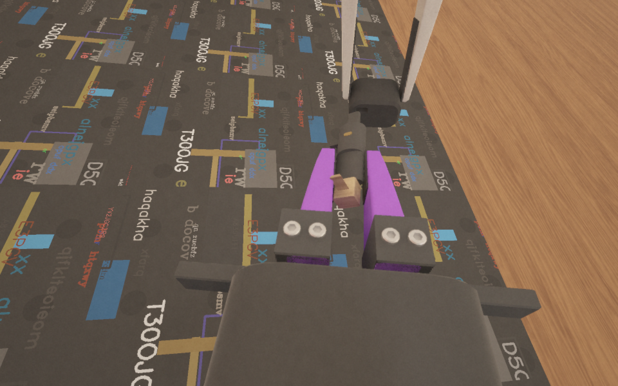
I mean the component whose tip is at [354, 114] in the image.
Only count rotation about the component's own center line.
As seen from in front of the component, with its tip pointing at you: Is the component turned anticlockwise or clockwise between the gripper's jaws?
clockwise
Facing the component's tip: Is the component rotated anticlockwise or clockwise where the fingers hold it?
clockwise
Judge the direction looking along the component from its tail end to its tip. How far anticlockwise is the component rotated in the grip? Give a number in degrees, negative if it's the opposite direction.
+26
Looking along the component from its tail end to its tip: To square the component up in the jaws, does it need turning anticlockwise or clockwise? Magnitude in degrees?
clockwise, 26°
